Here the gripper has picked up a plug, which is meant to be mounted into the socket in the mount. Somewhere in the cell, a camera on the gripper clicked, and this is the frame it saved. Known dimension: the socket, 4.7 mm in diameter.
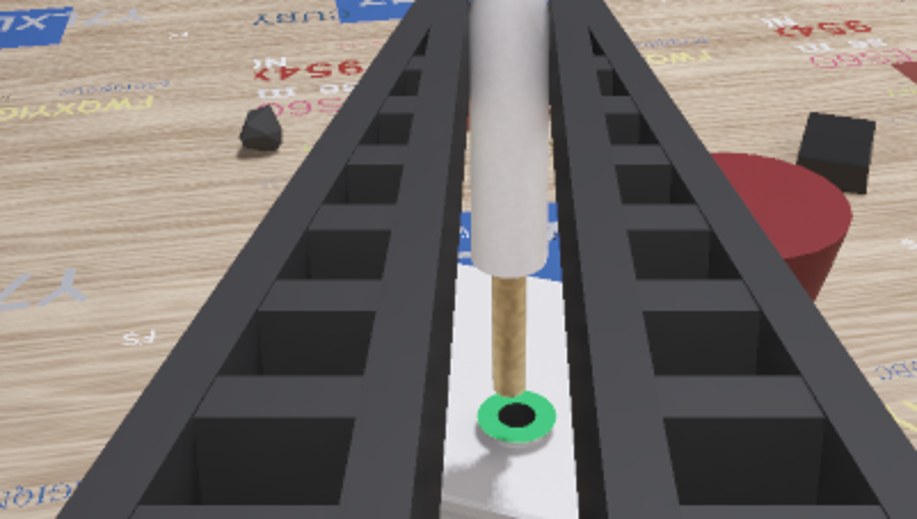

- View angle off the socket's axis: 51°
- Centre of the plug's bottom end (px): [509, 390]
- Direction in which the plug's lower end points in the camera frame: [0.00, 0.95, 0.32]
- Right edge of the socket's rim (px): [535, 415]
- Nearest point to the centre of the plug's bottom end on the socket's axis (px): [516, 368]
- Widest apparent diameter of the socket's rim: 38 px
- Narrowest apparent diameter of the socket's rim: 25 px
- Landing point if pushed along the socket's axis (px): [509, 437]
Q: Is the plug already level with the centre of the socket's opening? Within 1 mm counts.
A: No
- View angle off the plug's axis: 52°
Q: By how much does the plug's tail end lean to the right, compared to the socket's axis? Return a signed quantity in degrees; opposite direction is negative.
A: 0
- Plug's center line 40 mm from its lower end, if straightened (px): [509, 77]
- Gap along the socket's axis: 6.8 mm
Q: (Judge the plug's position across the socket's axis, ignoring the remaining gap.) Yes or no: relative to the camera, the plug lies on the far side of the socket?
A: No
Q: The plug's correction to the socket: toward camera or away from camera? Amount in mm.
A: Away from camera, 4.1 mm.
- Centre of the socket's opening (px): [516, 415]
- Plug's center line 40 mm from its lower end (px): [509, 77]
